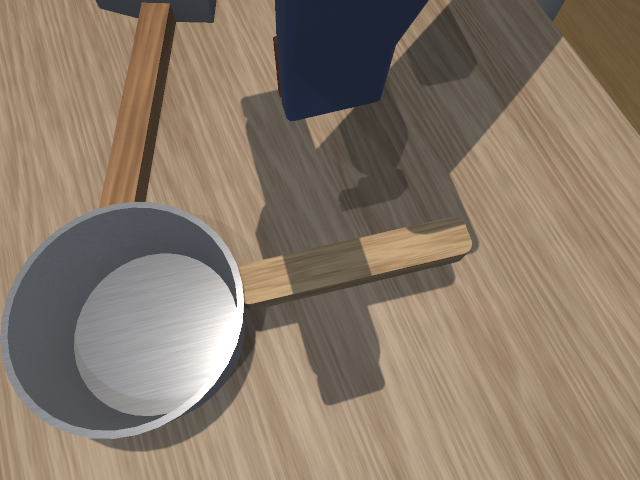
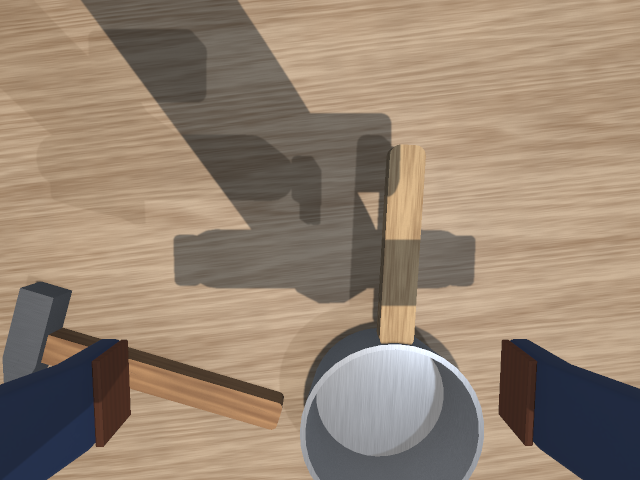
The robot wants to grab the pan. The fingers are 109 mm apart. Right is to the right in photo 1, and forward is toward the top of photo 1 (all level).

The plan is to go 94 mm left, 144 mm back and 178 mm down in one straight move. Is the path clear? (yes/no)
yes
